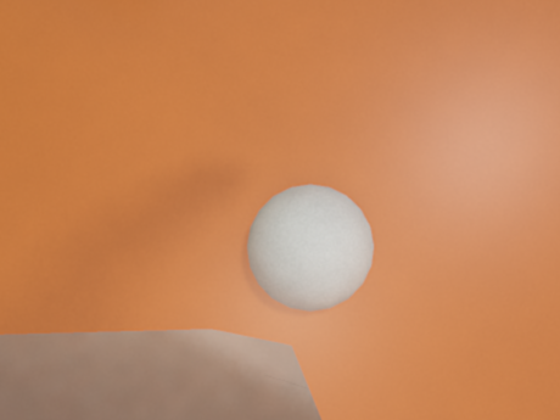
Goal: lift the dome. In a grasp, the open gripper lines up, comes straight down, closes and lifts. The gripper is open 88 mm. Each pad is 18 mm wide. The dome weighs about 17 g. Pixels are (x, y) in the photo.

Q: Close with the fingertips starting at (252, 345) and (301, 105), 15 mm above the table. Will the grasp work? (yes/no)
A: no
